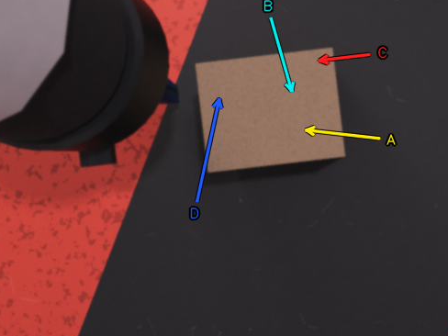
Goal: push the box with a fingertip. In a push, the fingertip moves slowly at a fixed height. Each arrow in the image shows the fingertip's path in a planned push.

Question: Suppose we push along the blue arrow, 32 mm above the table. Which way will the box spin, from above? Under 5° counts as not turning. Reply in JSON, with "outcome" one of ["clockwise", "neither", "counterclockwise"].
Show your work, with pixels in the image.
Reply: The push goes from (197, 201) to (219, 99).
In the image, it goes mostly up.
The center of mass is at (278, 115).
The push's line passes left of the center of mass.
Pushing up, left of the center of mass, turns it clockwise.
Answer: {"outcome": "clockwise"}
